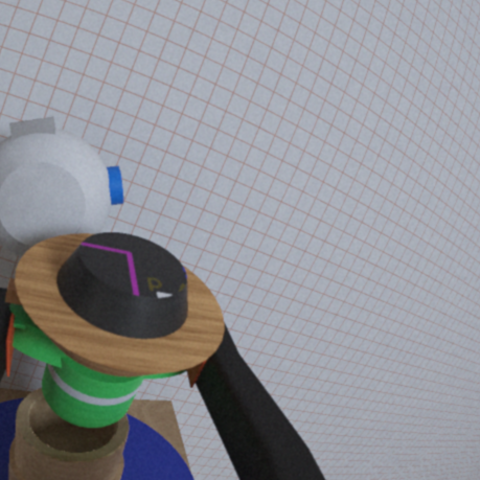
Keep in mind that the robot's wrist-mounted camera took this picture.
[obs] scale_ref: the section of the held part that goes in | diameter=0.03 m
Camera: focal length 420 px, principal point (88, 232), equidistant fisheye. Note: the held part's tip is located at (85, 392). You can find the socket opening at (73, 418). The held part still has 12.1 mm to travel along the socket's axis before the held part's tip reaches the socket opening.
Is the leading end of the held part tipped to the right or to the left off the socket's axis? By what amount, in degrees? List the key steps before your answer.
Leading end at (85, 392)
50 mm back along its center line: (131, 270)
If it were straight, that would be at (109, 254)
The difference has a component of 23.4 px to the right
At about 3.77 px/mm, that's 23.4 / 3.77 = 6.2 mm
Its tail end leans asin(6.2 / 50) = 7° that way, so its leading end points to the left
Answer: left, 7°
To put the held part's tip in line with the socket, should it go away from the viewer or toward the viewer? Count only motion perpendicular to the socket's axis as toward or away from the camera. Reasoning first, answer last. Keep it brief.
Leading end at (85, 392), socket at (73, 418)
Gap along the axis ≈ 12.1 mm
Pushed straight in, it lands at (81, 417)
Its miss has a component of 2.7 px away from the viewer
Scale that way ≈ 2.0 px/mm
Offset = 2.7 / 2.0 = 1.4 mm
Answer: toward
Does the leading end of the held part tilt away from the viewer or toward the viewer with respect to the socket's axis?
away
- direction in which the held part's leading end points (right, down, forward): [-0.24, 0.85, 0.47]
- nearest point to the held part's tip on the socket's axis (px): (77, 393)
